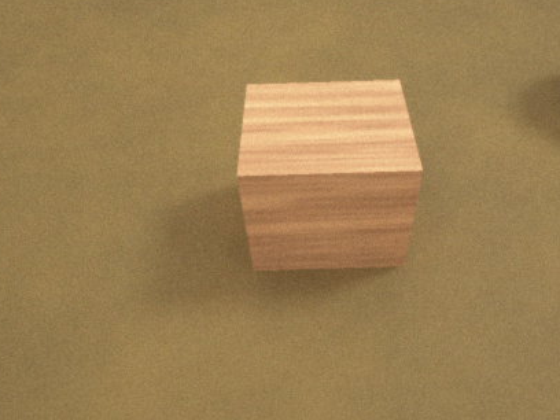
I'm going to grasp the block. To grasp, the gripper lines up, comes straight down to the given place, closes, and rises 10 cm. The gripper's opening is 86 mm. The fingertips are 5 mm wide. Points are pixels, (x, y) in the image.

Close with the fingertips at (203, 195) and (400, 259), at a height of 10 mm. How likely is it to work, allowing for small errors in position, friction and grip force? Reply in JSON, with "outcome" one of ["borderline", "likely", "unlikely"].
{"outcome": "unlikely"}
